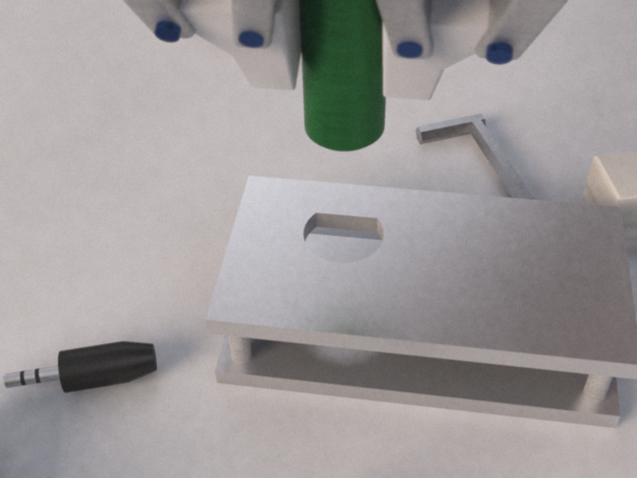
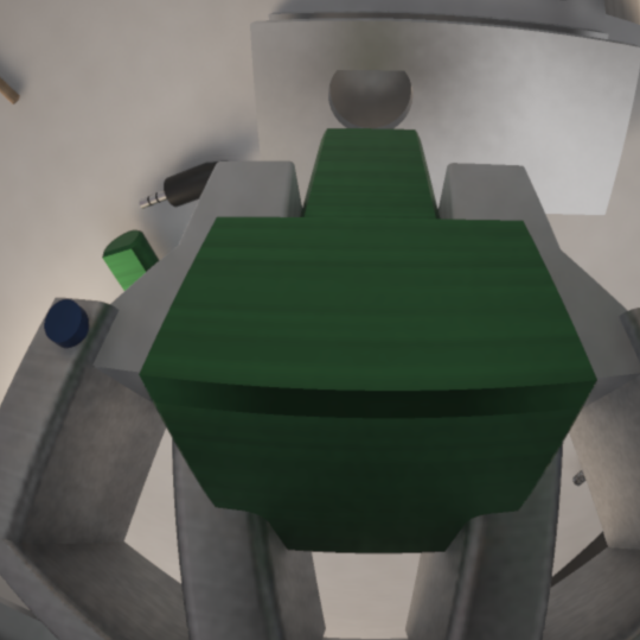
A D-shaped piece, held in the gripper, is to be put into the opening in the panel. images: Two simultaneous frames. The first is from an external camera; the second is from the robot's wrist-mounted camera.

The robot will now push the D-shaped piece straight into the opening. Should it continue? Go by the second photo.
Yes. It's lined up and straight, so push it straight in.
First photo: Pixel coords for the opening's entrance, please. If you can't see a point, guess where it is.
(343, 232)
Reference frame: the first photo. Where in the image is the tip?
(344, 129)
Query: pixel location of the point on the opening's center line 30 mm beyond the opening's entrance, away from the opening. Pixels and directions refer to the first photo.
(343, 138)
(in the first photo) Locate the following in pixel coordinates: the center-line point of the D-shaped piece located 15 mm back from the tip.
(344, 71)
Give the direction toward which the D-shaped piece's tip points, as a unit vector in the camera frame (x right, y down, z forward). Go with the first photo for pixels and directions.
[0.02, 0.69, 0.72]
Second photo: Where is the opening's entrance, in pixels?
(370, 95)
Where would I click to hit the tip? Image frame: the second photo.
(370, 153)
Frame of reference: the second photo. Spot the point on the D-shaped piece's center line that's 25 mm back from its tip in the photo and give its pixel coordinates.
(369, 235)
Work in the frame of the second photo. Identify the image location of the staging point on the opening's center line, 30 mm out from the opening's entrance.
(369, 142)
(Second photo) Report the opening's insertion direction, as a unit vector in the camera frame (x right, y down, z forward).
[0.00, -0.54, 0.84]
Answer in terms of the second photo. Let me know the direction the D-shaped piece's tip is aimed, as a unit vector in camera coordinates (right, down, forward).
[0.00, -0.54, 0.84]
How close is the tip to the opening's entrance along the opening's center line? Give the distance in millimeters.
33.2 mm
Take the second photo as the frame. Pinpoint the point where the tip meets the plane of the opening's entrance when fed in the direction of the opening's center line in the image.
(371, 98)
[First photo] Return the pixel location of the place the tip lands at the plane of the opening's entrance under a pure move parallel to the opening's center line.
(344, 235)
